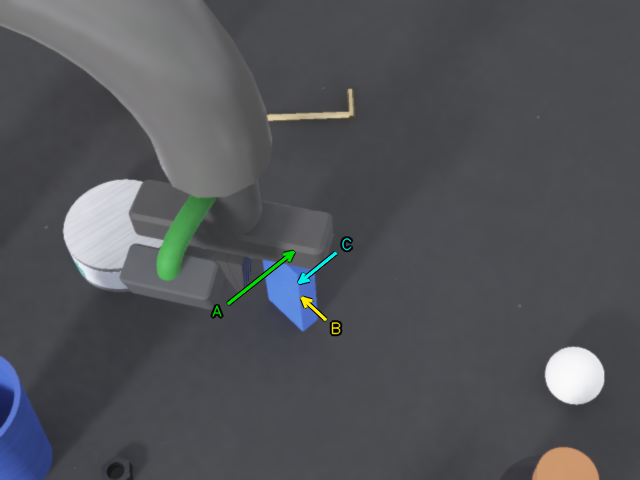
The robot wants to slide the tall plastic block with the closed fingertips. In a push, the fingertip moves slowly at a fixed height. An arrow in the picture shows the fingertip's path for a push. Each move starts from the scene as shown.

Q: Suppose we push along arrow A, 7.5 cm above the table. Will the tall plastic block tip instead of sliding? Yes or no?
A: Yes

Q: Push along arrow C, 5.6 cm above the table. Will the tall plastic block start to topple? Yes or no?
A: Yes
